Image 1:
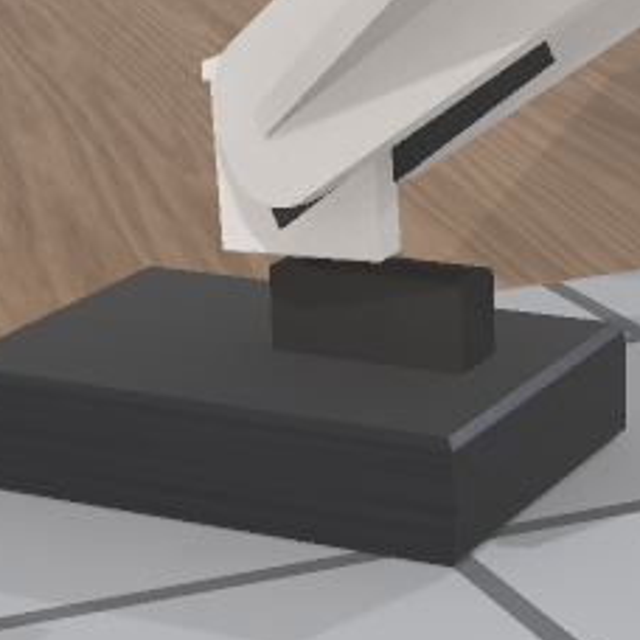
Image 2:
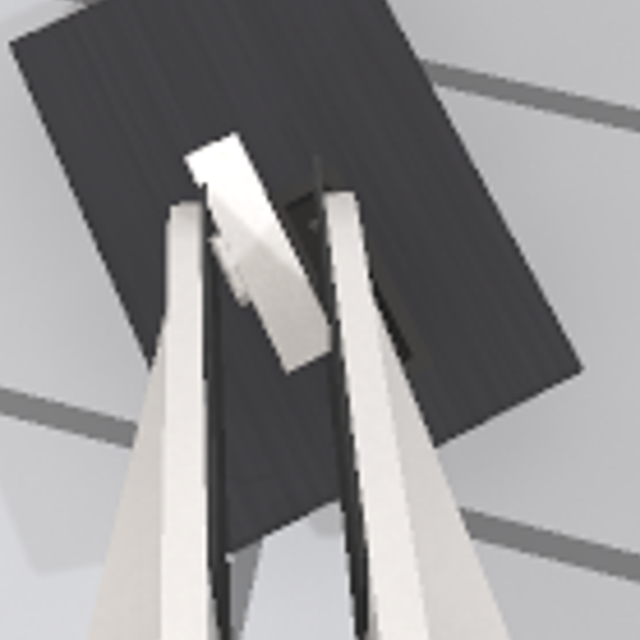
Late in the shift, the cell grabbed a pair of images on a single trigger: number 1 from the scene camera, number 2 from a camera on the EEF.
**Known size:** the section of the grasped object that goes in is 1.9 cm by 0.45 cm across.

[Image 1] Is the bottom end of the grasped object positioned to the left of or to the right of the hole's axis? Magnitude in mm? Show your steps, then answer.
Leading end at [311, 252], hole at [380, 267]
Gap along the axis ≈ 3.1 mm
Pushed straight in, it lands at [312, 280]
Its miss has a component of 68.6 px to the left
Scale that way ≈ 9.38 px/mm
Offset = 68.6 / 9.38 = 7.3 mm
Answer: Left, 7.3 mm
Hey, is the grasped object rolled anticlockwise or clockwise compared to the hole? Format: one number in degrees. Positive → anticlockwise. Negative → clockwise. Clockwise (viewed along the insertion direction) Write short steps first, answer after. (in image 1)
Across its leading end, its midline runs from [233, 246] to [391, 257]
Matched to the hole, that would run from [234, 246] to [391, 257]
So it's rolled about 0°
Answer: 0
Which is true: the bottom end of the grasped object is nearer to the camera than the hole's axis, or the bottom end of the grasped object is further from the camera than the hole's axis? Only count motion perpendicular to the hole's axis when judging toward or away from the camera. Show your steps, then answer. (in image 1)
Leading end at [311, 252], hole at [380, 267]
Gap along the axis ≈ 3.1 mm
Pushed straight in, it lands at [312, 280]
Its miss has a component of 11.2 px nearer to the camera
Scale that way ≈ 2.59 px/mm
Offset = 11.2 / 2.59 = 4.3 mm
Answer: Nearer
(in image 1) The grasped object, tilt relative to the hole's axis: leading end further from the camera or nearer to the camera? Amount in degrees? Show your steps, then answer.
If it were straight, the grasped object would be seen about 75° from end-on
It's seen about 75° from end-on
Its rear end leans 75 - 75 = 0°
Answer: 0°
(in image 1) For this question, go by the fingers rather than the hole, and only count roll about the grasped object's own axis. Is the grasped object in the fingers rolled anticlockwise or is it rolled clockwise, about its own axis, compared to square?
Anticlockwise
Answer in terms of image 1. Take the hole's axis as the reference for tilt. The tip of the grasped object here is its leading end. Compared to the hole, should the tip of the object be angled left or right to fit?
Left.
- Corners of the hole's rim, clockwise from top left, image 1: [288, 264], [311, 251], [474, 270], [452, 283]
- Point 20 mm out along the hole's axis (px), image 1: [375, 85]
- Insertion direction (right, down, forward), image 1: [0.03, 0.99, 0.17]
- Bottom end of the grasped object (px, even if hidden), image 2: [266, 271]
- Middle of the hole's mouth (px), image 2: [347, 280]
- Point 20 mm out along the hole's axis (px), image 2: [359, 268]
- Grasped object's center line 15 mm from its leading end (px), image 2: [262, 255]
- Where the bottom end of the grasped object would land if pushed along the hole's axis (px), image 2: [266, 273]
